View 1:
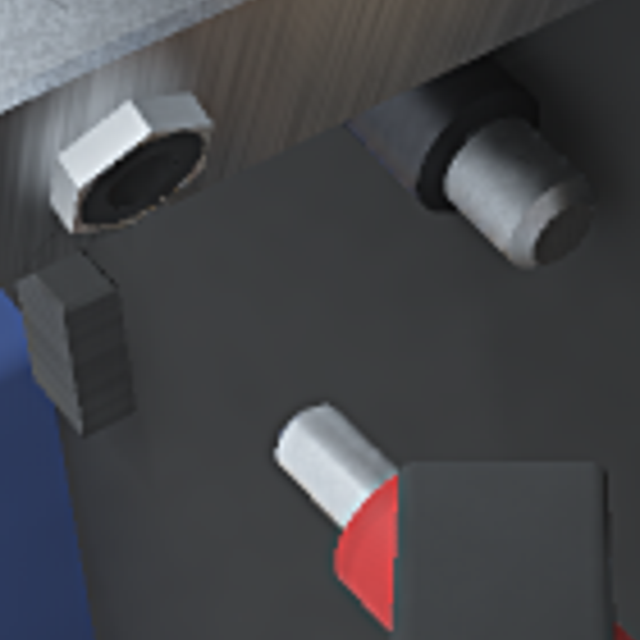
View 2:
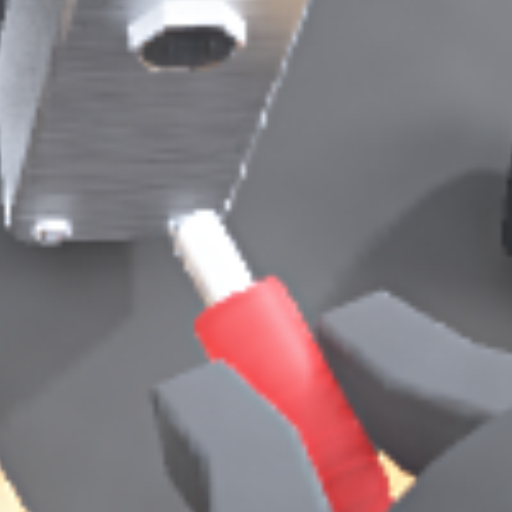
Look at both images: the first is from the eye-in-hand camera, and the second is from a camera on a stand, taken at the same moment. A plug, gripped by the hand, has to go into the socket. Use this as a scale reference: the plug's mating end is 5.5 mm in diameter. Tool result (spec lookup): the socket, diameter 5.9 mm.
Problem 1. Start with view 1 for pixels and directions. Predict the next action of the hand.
Swing the plug's tail end 8° to the left and 20° further from the camera, pivoting on its tip. Shift the plug 0.0007 m to the right and 0.0020 m nearer to the camera. Then push it straight in.
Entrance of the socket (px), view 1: [141, 179]
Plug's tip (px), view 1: [302, 431]
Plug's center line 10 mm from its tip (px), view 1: [390, 517]
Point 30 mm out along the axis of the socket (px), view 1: [377, 519]
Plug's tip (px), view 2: [189, 221]
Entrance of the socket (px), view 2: [188, 47]
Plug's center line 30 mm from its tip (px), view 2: [320, 455]
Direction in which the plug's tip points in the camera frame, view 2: [-0.41, -0.84, 0.35]
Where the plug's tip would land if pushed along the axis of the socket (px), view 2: [169, 48]
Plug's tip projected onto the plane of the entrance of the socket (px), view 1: [140, 194]
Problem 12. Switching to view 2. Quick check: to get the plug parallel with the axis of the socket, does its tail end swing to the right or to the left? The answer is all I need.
Left
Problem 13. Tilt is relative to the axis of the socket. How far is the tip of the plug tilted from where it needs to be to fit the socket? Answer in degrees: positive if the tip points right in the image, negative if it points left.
-21°
